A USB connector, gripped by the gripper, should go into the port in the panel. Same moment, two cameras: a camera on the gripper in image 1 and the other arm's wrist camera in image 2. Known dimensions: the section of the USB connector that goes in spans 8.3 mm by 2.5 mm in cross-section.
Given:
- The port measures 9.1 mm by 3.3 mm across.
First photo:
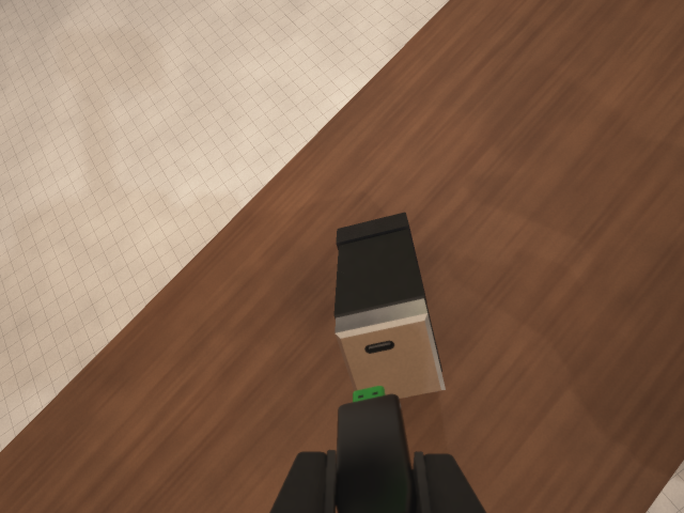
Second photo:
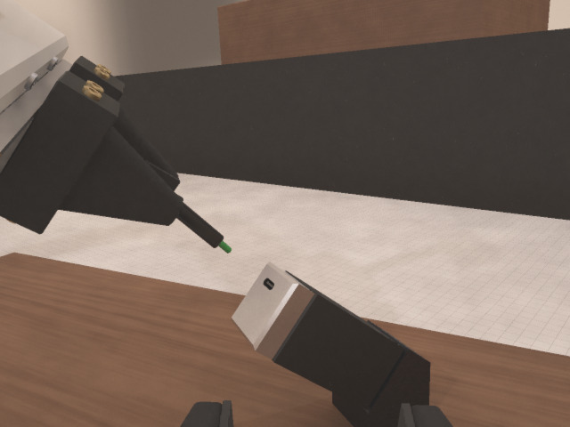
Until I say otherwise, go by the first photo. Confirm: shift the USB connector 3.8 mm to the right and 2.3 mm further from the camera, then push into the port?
Not yet. Swing the USB connector's back end 7.6 deg further from the camera, pivoting on its tip. Then make that move, and push it straight in.
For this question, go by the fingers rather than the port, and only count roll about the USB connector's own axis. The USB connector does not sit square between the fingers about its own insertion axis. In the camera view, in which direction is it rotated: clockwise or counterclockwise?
Counterclockwise
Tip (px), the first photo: (368, 391)
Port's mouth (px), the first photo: (379, 347)
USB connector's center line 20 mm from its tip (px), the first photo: (372, 444)
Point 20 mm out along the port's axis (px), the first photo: (383, 393)
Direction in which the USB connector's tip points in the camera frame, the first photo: [0.01, -0.31, 0.95]
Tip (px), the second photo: (227, 248)
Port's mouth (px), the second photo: (268, 283)
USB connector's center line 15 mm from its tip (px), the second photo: (198, 225)
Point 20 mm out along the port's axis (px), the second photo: (229, 260)
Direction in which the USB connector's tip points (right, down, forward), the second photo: [0.63, 0.61, 0.48]
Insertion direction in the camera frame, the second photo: [0.73, 0.52, 0.45]
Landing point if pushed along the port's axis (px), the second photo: (269, 274)
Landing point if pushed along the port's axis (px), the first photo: (366, 341)
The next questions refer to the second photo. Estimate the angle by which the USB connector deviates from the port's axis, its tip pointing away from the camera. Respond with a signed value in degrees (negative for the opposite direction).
3.2
